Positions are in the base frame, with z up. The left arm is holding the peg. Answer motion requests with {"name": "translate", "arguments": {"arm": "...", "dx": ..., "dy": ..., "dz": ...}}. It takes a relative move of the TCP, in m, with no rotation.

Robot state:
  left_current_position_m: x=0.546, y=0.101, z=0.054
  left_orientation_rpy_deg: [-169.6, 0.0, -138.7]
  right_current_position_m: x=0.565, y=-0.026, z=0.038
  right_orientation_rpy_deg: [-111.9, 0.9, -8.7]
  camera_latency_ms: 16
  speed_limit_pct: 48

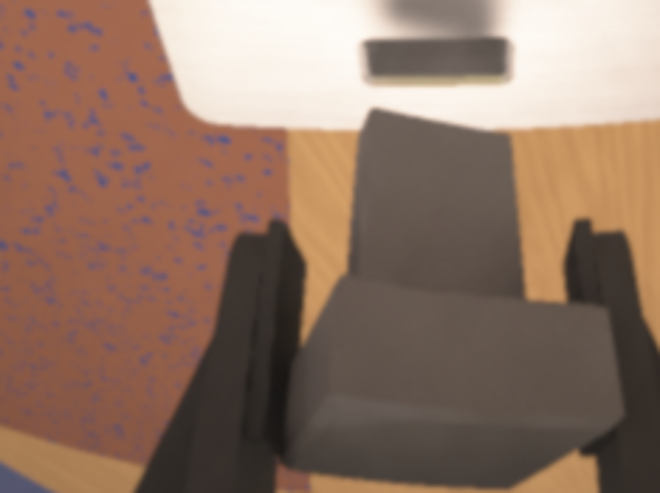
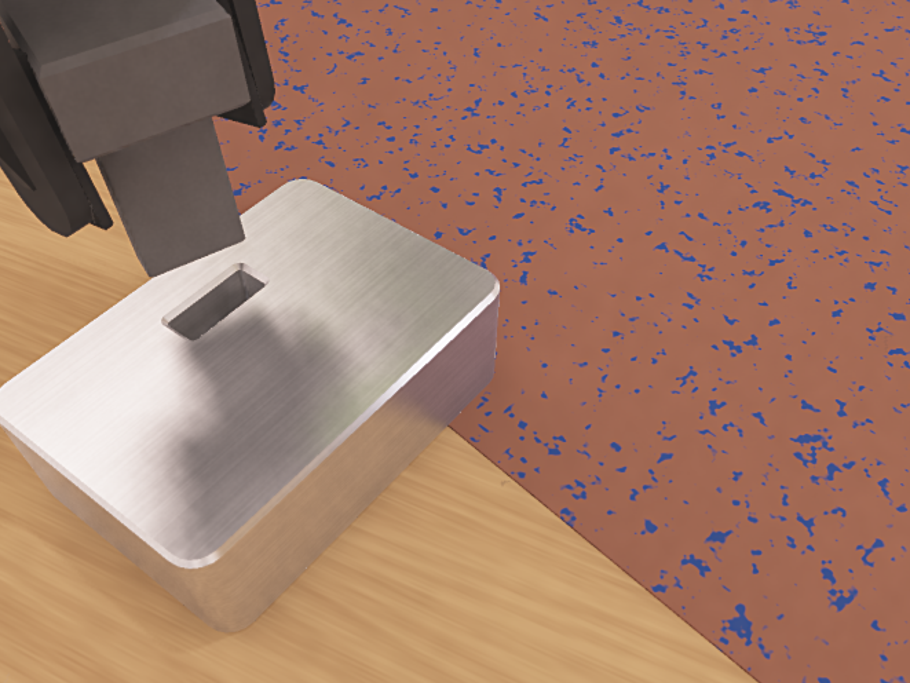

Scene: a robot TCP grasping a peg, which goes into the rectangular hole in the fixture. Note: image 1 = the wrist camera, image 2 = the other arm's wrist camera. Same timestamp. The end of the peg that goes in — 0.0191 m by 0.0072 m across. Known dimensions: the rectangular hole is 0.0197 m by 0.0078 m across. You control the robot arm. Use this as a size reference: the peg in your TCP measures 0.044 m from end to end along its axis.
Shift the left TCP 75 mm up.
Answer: {"name": "translate", "arguments": {"arm": "left", "dx": 0.000, "dy": 0.000, "dz": 0.075}}
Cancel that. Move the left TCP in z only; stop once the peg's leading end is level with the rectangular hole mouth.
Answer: {"name": "translate", "arguments": {"arm": "left", "dx": 0.000, "dy": 0.000, "dz": -0.011}}
